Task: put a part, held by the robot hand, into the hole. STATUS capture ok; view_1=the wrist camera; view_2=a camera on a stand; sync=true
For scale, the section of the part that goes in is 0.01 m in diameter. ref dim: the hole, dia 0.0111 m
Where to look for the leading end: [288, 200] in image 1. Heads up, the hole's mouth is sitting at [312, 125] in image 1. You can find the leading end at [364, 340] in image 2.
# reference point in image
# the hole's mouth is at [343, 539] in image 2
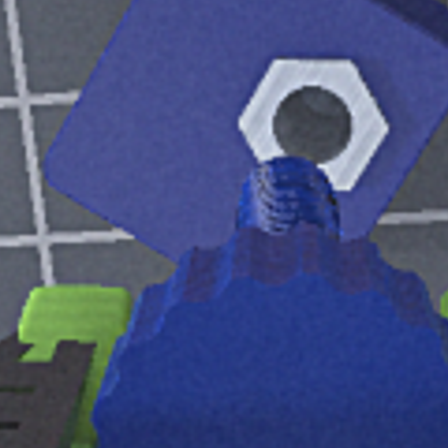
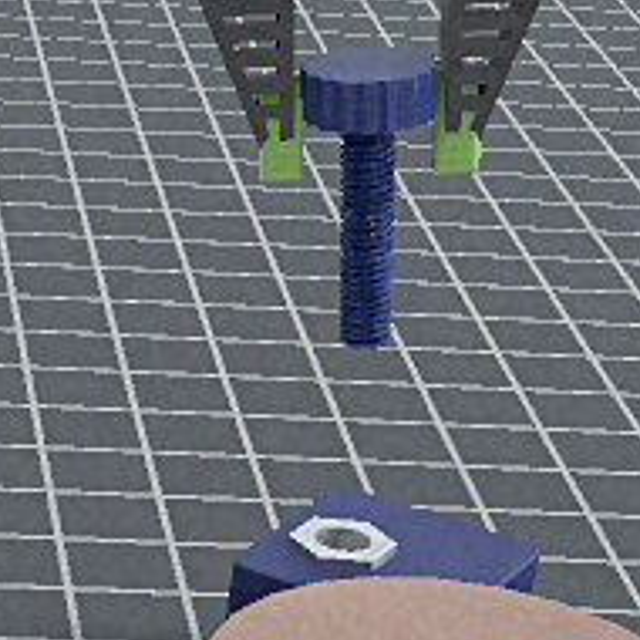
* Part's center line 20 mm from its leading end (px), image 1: [287, 272]
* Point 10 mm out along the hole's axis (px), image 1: [303, 144]
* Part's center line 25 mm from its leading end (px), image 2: [367, 208]
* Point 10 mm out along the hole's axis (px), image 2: [350, 491]
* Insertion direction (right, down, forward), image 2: [-0.06, 0.85, 0.52]
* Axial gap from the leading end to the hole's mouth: 41 mm
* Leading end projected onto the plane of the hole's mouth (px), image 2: [332, 543]
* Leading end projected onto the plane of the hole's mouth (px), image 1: [328, 110]
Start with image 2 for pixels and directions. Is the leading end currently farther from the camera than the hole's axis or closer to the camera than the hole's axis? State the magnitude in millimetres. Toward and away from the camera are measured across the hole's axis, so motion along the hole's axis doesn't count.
2 mm closer
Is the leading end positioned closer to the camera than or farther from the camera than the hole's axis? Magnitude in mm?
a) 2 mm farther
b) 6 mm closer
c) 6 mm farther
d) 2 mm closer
d
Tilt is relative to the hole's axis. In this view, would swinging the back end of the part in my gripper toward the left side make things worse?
Yes
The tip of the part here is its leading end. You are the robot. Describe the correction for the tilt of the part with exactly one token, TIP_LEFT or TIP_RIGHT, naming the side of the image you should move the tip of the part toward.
TIP_LEFT
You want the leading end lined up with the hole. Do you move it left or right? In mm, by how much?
2 mm right
